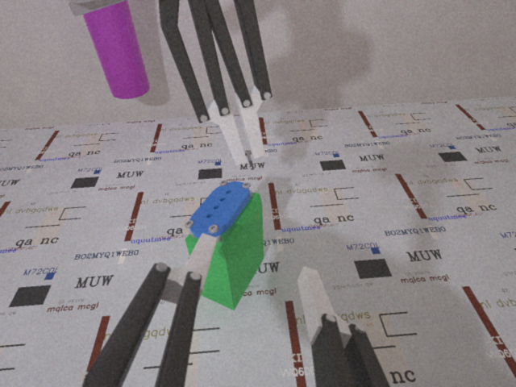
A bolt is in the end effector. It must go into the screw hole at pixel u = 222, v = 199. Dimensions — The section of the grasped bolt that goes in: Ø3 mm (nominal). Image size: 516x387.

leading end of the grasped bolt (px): (252, 169)
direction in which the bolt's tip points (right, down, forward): [0.24, 0.78, 0.58]
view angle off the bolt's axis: 59°
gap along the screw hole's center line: 1.4 mm
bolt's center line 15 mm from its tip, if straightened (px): (247, 153)
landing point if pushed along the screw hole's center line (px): (253, 170)

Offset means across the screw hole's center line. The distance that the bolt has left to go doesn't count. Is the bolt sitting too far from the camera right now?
Yes
